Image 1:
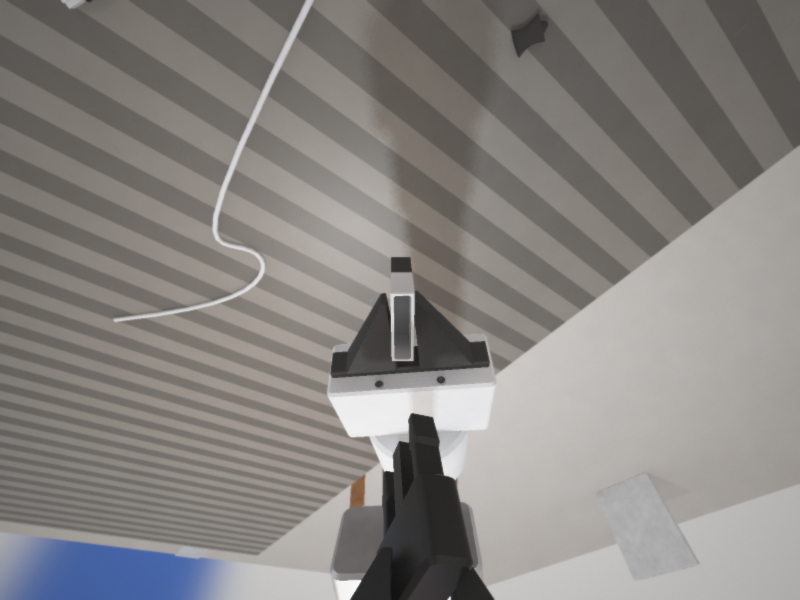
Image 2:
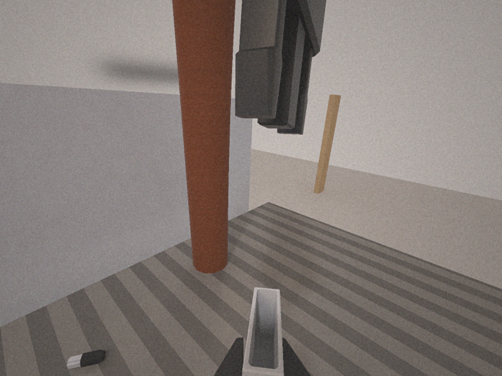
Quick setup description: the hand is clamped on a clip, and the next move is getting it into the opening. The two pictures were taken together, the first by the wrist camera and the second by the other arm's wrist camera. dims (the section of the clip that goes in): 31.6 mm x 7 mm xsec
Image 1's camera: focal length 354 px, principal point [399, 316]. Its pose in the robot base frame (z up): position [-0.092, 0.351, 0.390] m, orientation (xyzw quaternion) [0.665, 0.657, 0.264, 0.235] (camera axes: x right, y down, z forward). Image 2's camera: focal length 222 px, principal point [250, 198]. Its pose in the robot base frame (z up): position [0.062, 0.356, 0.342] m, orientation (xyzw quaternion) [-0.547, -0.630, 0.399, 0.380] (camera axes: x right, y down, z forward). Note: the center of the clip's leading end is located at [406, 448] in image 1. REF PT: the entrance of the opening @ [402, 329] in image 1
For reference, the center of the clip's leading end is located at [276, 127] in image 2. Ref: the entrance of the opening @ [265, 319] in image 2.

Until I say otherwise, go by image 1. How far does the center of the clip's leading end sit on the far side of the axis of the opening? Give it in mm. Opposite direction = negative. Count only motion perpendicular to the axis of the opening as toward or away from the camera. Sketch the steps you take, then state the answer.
Image 1: leading end at [406, 448], opening at [402, 329]
Image 2: leading end at [276, 127], opening at [265, 319]
Let g be the gap along the axis, d the offset away from image 1's camera, and s the offset to the right in image 1
s ≈ -0.2 mm
In image 1 it looks 36.0 mm out along the axis: 0.52 g + 0.85 d = 36.0
In image 2 it looks 39.1 mm out along the axis: 0.77 g - 0.63 d + 0.02 s = 39.1
Solving: g = 56.9 mm, d = 7.5 mm
Answer: 7.5

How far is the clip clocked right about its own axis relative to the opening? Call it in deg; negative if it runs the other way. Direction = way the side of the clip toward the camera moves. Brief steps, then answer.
Across its leading end, its midline runs from [395, 446] to [417, 450]
Matched to the opening, that would run from [395, 449] to [418, 448]
So it's rolled about 18° right
Answer: 18

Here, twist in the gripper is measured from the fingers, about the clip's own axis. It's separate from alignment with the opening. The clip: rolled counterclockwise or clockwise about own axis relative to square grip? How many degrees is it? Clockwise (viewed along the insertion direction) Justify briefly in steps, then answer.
Across its leading end, its midline runs from [395, 446] to [417, 450]
Square in the fingers, that would run from [395, 449] to [418, 448]
So it's rolled about 18° clockwise
Answer: 18° clockwise

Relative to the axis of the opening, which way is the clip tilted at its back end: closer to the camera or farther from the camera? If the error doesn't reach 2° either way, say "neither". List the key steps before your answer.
Leading end at [406, 448]
30 mm back along its center line: [416, 555]
If it were straight, that would be at [410, 556]
The difference has a component of 0.0 px closer to the camera
At about 2.37 px/mm, that's 0.0 / 2.37 = 0.0 mm
Its back end leans asin(0.0 / 30) = 0° that way
Answer: neither

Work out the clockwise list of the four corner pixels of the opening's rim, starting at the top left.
[393, 295], [411, 295], [410, 359], [394, 359]

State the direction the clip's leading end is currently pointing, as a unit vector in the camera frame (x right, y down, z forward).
[-0.06, -0.49, 0.87]

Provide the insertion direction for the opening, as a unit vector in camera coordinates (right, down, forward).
[-0.01, -0.49, 0.87]

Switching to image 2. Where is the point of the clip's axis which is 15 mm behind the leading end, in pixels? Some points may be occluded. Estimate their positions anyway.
[283, 55]

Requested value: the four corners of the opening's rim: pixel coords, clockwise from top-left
[257, 288], [276, 290], [278, 369], [247, 365]

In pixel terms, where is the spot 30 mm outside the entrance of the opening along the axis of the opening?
[270, 228]

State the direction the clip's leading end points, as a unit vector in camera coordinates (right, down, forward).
[-0.08, 0.98, 0.19]

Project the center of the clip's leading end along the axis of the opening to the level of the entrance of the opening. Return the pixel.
[264, 339]

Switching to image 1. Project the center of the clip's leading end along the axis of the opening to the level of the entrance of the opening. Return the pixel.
[402, 343]
